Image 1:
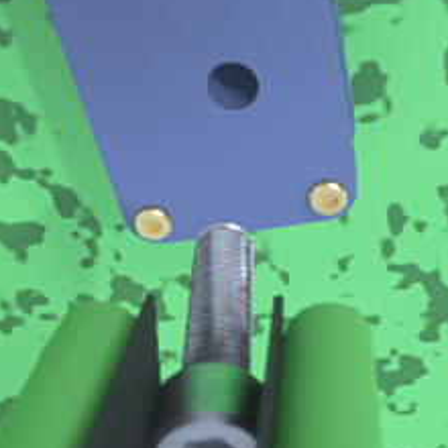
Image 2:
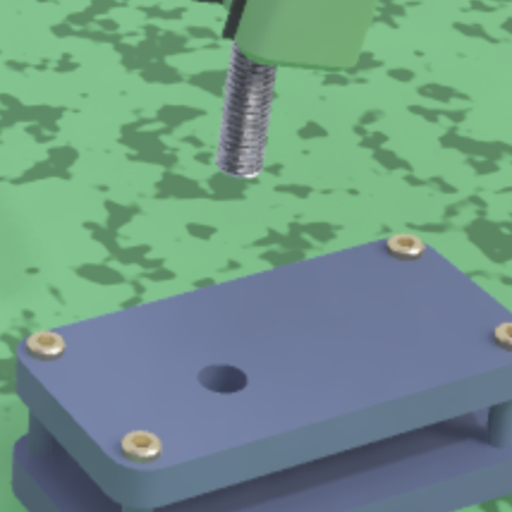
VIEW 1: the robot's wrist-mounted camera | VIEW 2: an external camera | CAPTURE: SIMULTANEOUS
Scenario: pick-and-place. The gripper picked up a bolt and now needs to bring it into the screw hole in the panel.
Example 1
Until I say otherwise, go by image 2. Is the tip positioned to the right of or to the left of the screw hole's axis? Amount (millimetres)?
Left, 0.2 mm
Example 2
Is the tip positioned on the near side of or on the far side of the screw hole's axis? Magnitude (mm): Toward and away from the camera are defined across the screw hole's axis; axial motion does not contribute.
Near side, 2.6 mm
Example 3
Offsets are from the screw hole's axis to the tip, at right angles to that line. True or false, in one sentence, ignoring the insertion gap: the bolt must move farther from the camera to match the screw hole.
True, it must move farther from the camera.
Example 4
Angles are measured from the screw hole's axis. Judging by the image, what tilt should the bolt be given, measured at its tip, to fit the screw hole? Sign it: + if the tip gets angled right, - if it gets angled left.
3°
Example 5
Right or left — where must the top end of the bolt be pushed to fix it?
It must be pushed to the left.
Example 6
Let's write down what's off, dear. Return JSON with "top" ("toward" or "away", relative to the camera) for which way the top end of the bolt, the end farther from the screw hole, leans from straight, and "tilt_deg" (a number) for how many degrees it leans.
{"top": "toward", "tilt_deg": 2}
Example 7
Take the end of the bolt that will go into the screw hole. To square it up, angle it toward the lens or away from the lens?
Toward the lens
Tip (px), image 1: (224, 246)
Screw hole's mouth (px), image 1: (232, 86)
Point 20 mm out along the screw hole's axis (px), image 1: (222, 146)
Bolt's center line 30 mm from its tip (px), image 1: (213, 403)
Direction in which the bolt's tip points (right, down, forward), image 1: [-0.02, -0.61, 0.79]
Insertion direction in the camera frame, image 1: [0.03, -0.63, 0.77]
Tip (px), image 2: (238, 166)
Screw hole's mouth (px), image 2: (222, 378)
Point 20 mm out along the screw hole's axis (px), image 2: (230, 281)
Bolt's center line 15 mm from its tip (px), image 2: (249, 88)
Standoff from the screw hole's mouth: 44.0 mm
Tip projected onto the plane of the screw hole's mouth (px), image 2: (220, 387)
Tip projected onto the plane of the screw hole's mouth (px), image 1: (246, 93)
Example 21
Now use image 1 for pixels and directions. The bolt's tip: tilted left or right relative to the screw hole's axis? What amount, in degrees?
Left, 2 deg
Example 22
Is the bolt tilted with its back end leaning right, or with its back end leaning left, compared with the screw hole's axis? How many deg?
Right, 2 deg
